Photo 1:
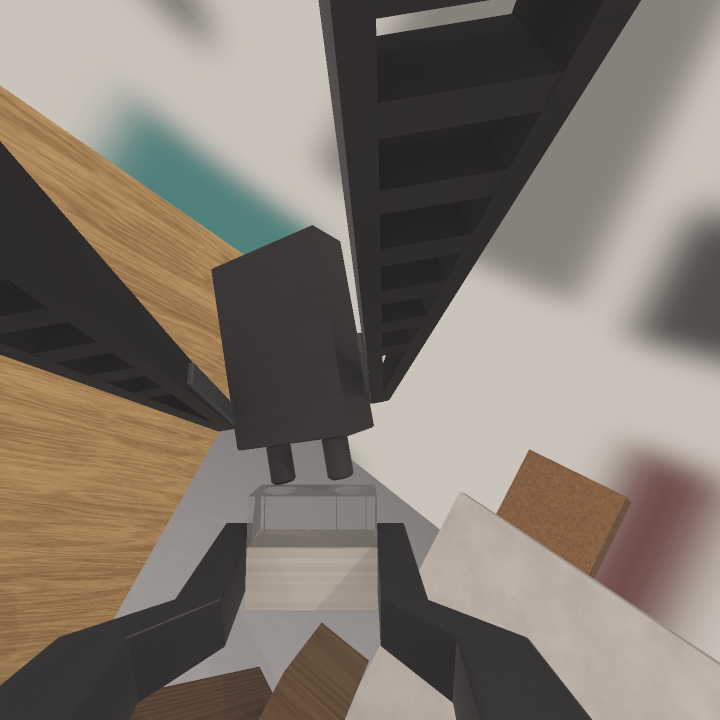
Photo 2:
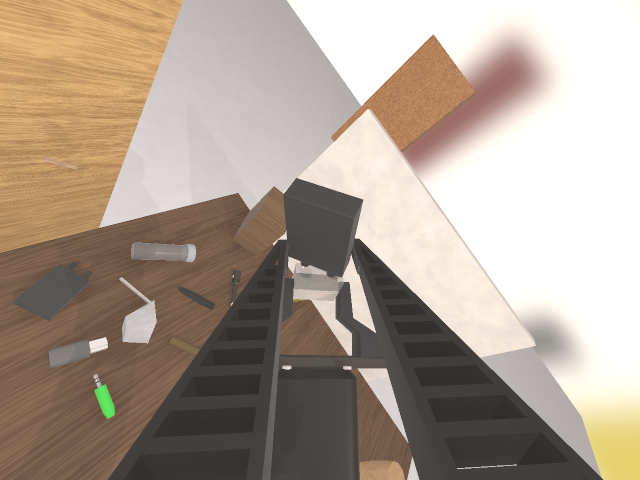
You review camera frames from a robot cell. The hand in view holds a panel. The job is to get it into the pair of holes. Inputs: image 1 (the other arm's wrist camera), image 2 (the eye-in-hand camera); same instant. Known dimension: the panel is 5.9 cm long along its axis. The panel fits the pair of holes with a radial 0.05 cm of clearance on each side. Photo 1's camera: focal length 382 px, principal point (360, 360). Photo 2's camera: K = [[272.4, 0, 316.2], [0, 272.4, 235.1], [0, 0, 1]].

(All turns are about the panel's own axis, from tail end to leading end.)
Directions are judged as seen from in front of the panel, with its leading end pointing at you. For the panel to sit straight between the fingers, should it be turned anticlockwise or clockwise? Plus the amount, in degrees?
clockwise, 27°
